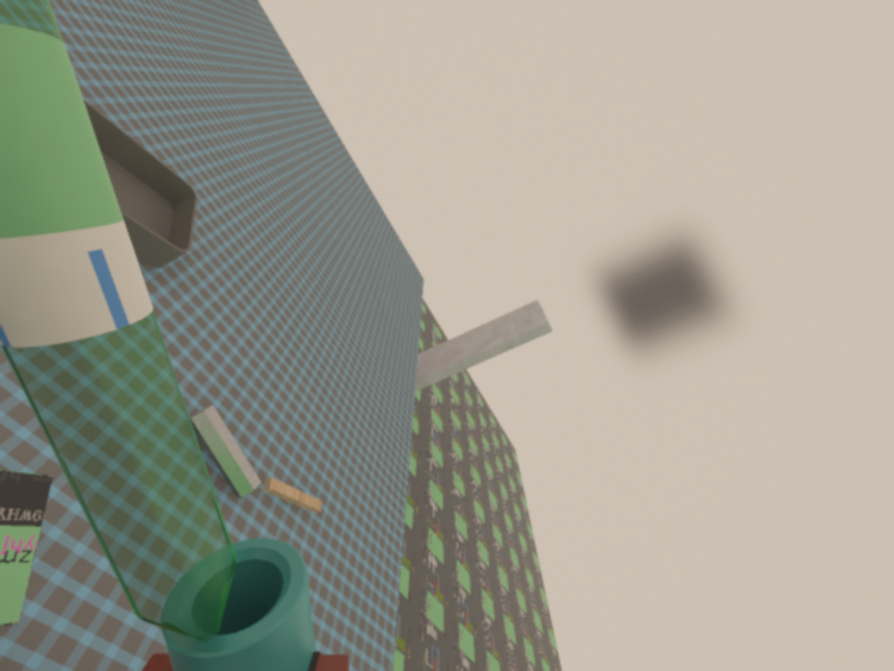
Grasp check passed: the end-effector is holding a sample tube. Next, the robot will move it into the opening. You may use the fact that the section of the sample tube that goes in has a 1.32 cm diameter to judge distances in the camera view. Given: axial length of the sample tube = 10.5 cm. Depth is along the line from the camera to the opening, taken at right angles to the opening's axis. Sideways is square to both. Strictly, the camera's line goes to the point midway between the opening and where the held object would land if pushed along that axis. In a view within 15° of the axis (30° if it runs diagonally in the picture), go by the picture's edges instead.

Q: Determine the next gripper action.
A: Tilt the sample tube's rear end 5° right, pivoting on its leading end. Move the sample tube 5.2 mm right and 5.8 mm farther from the camera. Then guide it straight in.
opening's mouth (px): (237, 587)
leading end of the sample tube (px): (208, 630)
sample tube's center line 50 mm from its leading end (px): (87, 337)
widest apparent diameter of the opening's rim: 101 px
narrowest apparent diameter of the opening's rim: 63 px
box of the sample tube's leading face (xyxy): [196, 620, 220, 641]
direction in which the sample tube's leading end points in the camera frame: [0.05, 0.92, 0.39]
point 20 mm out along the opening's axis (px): (219, 493)
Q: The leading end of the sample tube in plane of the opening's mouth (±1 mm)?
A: yes
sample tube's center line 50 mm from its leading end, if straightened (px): (137, 327)
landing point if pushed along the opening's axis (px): (208, 632)
